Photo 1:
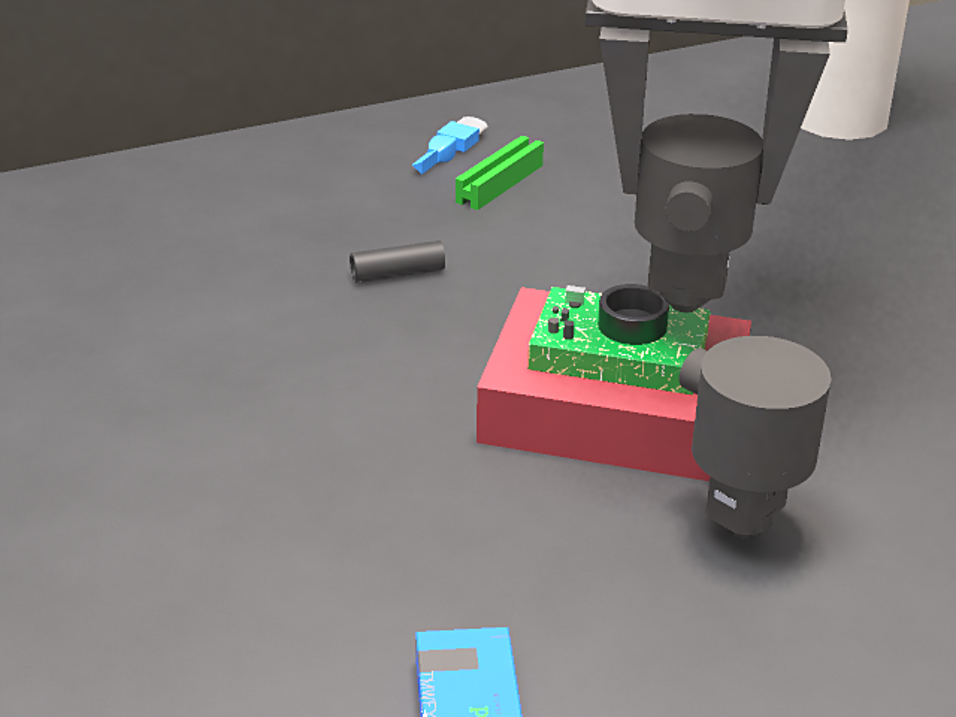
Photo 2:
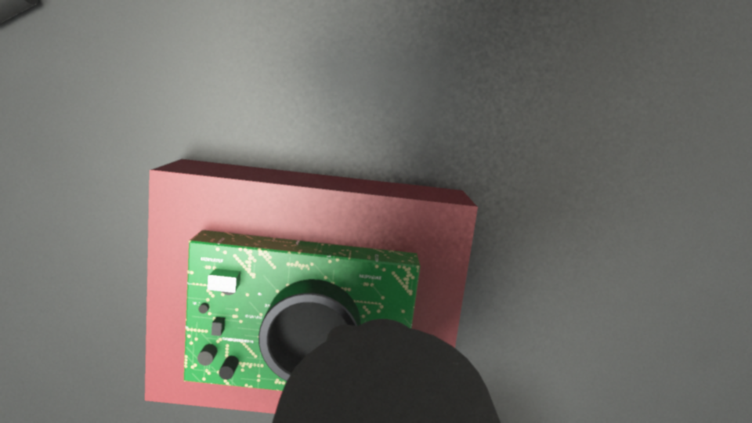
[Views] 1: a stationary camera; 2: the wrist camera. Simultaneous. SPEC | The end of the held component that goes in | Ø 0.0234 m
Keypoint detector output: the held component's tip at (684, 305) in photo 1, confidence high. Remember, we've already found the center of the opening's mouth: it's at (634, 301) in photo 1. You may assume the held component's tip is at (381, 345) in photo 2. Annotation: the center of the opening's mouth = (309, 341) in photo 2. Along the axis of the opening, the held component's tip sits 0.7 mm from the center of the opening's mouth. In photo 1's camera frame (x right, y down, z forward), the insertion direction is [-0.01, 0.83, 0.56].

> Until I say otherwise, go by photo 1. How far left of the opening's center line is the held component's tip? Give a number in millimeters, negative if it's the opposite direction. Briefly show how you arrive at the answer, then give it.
Leading end at (684, 305), opening at (634, 301)
Gap along the axis ≈ 0.7 mm
Pushed straight in, it lands at (684, 306)
Its miss has a component of 50.5 px right
Scale that way ≈ 2.31 px/mm
Offset = 50.5 / 2.31 = 21.9 mm
=> -21.9
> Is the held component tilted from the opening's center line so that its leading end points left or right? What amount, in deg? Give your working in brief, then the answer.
Leading end at (684, 305)
50 mm back along its center line: (695, 204)
If it were straight, that would be at (695, 204)
The difference has a component of 0.0 px left
At about 2.42 px/mm, that's 0.0 / 2.42 = 0.0 mm
Its rear end leans asin(0.0 / 50) = 0° that way
=> 0°
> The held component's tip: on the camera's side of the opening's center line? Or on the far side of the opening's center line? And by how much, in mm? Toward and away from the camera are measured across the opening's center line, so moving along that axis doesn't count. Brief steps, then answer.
Photo 1: leading end at (684, 305), opening at (634, 301)
Photo 2: leading end at (381, 345), opening at (309, 341)
Let g be the gap along the axis, d the offset away from photo 1's camera, and s the offset to the right in photo 1
s ≈ 21.9 mm
In photo 1 it looks 0.1 mm out along the axis: 0.85 g + 0.53 d - 0.01 s = 0.1
In photo 2 it looks -3.8 mm out along the axis: 0.46 g - 0.86 d - 0.21 s = -3.8
Solving: g = 0.7 mm, d = -0.5 mm
=> Camera's side, 0.5 mm
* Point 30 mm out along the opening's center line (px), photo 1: (639, 242)
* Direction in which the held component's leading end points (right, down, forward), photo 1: [-0.01, 0.83, 0.56]
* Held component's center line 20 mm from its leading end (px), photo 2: (383, 380)
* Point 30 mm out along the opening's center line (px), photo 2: (294, 397)
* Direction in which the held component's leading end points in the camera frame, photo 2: [0.00, -0.23, 0.97]
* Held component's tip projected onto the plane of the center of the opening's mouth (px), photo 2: (381, 344)
